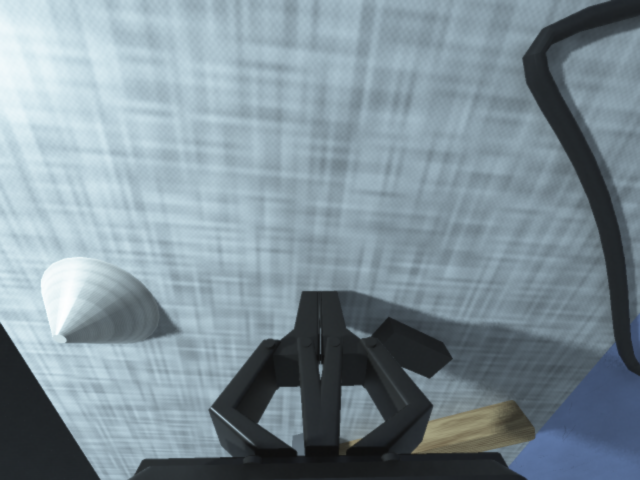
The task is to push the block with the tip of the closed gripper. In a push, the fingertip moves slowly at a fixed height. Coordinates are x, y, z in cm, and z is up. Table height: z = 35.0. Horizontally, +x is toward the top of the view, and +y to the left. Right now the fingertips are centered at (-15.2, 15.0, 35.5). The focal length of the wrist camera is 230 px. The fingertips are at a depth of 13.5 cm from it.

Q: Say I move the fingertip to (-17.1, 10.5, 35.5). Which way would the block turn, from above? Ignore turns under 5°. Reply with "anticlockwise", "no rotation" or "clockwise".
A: clockwise

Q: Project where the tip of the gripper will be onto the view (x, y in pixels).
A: (393, 328)

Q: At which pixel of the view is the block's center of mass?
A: (409, 348)
